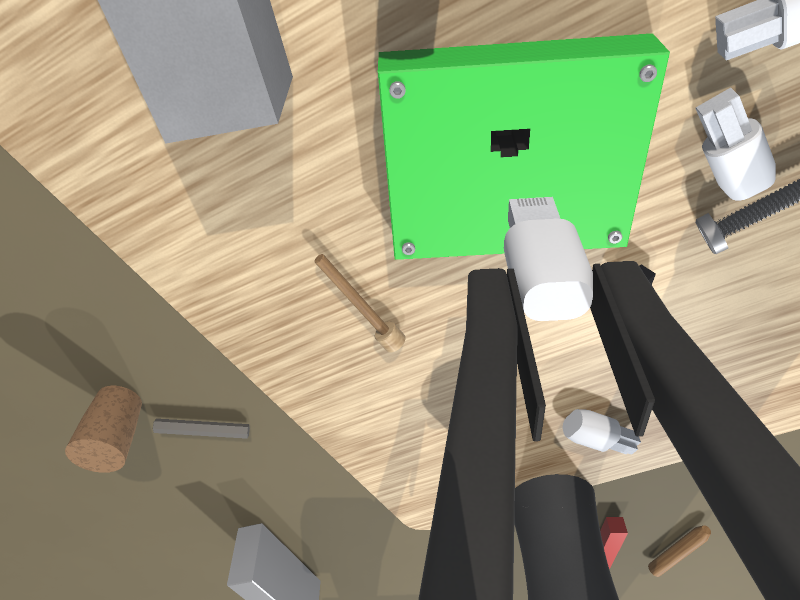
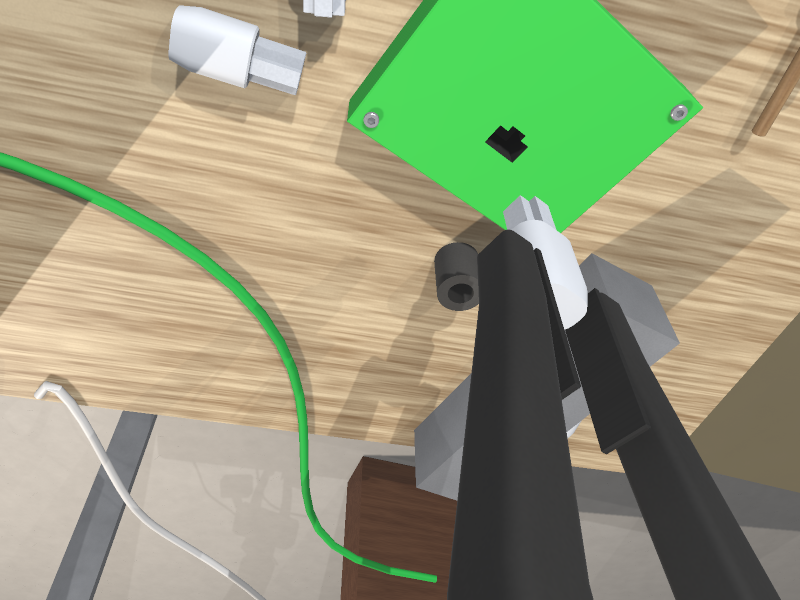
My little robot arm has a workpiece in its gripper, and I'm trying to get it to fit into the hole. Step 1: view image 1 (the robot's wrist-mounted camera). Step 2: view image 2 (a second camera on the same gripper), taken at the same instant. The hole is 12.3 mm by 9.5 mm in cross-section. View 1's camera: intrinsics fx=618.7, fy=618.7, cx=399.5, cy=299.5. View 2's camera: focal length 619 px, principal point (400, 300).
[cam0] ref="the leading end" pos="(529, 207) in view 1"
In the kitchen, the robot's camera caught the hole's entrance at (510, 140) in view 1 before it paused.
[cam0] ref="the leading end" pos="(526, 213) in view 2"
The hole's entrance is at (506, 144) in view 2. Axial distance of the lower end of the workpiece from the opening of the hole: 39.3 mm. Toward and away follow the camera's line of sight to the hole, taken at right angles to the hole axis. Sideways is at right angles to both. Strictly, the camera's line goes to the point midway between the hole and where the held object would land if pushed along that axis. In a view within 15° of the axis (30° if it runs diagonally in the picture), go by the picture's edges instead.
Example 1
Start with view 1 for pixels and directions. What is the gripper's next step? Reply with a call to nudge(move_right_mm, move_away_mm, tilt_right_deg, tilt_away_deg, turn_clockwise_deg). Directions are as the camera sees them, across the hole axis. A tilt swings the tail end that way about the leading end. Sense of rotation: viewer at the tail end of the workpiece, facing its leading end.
nudge(0.2, 0.2, 0, 0, 0)
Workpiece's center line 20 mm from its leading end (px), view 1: (543, 252)
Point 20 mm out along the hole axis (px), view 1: (519, 172)
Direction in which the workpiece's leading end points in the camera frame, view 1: [-0.01, -0.66, 0.75]
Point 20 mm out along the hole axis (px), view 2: (515, 176)
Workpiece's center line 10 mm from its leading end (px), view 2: (532, 235)
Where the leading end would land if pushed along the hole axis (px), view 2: (506, 145)
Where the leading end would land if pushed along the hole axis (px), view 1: (509, 140)
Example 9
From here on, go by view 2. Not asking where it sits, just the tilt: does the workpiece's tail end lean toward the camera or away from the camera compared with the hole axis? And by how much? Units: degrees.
0 degrees
